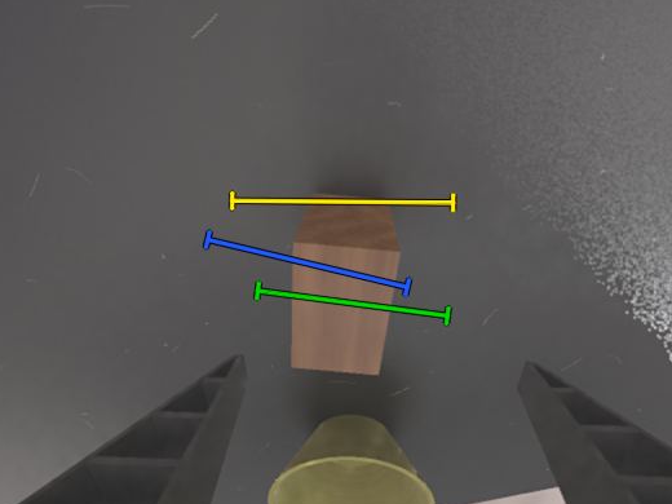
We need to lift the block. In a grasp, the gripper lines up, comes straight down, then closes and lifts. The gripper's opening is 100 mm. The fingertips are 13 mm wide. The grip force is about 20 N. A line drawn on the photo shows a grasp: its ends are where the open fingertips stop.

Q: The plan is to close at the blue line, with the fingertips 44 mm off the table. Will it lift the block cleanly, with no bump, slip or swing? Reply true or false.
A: true
